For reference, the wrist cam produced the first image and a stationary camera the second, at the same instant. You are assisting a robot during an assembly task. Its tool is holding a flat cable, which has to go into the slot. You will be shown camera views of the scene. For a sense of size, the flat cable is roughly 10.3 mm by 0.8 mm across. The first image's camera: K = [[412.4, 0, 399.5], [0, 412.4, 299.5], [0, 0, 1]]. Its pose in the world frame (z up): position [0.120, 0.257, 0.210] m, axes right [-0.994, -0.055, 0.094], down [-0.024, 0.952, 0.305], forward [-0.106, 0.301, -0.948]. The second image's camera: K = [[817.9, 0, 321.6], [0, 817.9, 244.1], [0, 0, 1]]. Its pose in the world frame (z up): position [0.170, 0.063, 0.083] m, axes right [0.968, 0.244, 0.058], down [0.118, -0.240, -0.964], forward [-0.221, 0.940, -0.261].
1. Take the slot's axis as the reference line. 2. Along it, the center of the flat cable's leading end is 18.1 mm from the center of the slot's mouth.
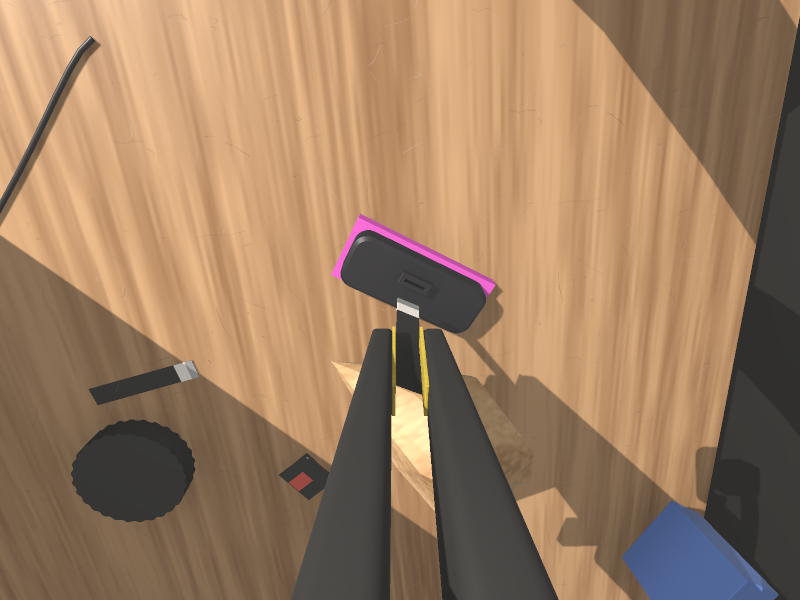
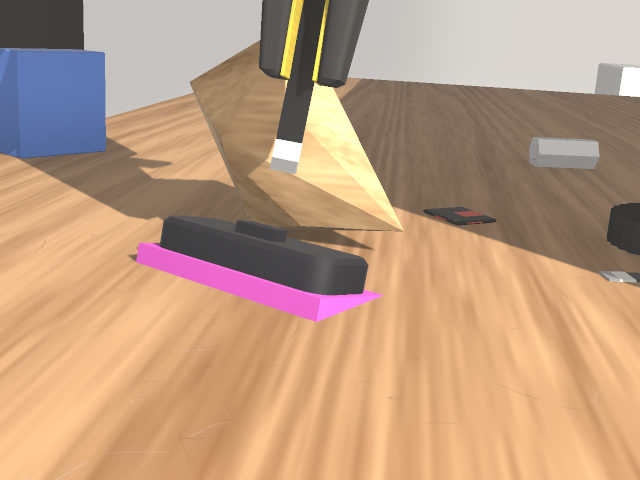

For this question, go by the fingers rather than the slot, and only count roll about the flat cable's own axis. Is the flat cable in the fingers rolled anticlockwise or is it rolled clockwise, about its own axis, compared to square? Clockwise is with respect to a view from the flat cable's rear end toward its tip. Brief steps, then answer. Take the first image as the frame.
Across its tip, its midline runs from (397, 298) to (418, 306)
Square in the fingers, that would run from (396, 302) to (419, 302)
So it's rolled about 24° clockwise
Final answer: clockwise

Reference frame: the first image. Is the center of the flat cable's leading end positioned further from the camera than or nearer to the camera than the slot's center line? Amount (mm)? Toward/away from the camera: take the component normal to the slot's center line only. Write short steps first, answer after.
The first image: tip at (408, 302), slot at (414, 285)
The second image: tip at (282, 171), slot at (262, 224)
Let g be the gap along the axis, d the offset away from the first image's camera, and s the offset to the right in the first image
s ≈ -3.7 mm
In the first image it looks 7.6 mm out along the axis: 0.44 g + 0.9 d + 0.02 s = 7.6
In the second image it looks 18.0 mm out along the axis: 1.0 g + 0.09 d + 0.01 s = 18.0
Solving: g = 18.1 mm, d = -0.3 mm
Final answer: nearer, 0.3 mm

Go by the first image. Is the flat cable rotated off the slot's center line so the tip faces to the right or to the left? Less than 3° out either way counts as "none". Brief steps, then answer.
Tip at (408, 302)
50 mm back along its center line: (407, 375)
If it were straight, that would be at (411, 372)
The difference has a component of 3.5 px to the left
At about 2.93 px/mm, that's 3.5 / 2.93 = 1.2 mm
Its rear end leans asin(1.2 / 50) = 1° that way, so its tip points to the right
Final answer: none

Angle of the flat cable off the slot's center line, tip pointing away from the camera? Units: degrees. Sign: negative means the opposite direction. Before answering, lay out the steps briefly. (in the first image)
If it were straight, the flat cable would be seen about 28° from end-on
It's seen about 30° from end-on
Its rear end leans 30 - 28 = 2° further from the camera, so its tip points nearer to the camera
Final answer: -2

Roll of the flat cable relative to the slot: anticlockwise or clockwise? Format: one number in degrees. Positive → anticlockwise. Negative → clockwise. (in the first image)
2

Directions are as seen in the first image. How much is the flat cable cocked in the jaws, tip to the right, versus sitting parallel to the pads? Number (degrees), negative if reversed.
2

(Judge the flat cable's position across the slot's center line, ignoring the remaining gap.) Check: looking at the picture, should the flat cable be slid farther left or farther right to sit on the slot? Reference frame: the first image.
Farther right

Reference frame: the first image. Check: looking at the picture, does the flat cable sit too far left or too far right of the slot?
Too far left
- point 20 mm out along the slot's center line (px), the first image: (416, 304)
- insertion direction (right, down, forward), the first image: [0.00, -0.47, 0.88]
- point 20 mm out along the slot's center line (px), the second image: (272, 164)
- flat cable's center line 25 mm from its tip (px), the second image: (298, 94)
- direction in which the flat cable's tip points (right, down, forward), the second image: [-0.20, 0.98, 0.08]
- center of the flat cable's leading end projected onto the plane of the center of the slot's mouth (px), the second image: (273, 226)
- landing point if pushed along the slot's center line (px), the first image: (407, 284)

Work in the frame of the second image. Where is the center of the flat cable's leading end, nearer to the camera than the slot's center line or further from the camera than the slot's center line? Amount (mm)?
nearer, 0.9 mm

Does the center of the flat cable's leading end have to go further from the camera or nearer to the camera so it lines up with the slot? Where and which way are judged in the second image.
further

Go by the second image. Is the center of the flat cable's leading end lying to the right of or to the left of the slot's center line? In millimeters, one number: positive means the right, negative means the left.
3.6
